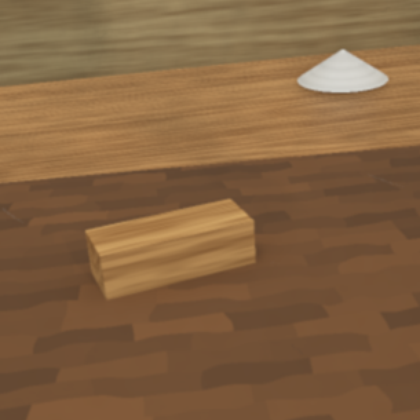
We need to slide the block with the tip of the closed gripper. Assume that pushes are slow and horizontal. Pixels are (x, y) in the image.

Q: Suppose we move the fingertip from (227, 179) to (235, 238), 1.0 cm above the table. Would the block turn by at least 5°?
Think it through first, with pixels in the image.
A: In the image, it goes mostly down.
The center of mass is at (171, 246). Projected to the push's height, it's at (171, 241).
The push's line passes right of the center of mass.
Pushing down, right of the center of mass, turns it clockwise.
Answer: Yes
